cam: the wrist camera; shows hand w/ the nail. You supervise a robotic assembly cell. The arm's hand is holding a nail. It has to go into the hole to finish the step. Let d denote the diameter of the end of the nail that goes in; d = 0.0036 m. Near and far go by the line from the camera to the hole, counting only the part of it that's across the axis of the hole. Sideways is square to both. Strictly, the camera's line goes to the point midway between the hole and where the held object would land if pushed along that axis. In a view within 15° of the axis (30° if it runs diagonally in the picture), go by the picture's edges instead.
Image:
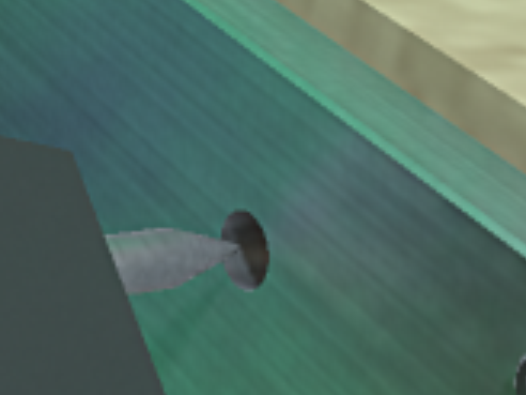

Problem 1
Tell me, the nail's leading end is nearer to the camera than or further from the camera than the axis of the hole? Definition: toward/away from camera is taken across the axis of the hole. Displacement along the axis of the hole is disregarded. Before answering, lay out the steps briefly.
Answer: Tip at (236, 247), hole at (244, 250)
Gap along the axis ≈ 1.6 mm
Pushed straight in, it lands at (256, 245)
Its miss has a component of 12.7 px nearer to the camera
Scale that way ≈ 9.64 px/mm
Offset = 12.7 / 9.64 = 1.3 mm
So: Nearer
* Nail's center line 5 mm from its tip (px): (174, 256)
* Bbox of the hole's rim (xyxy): [220, 210, 269, 290]
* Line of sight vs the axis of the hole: 52°
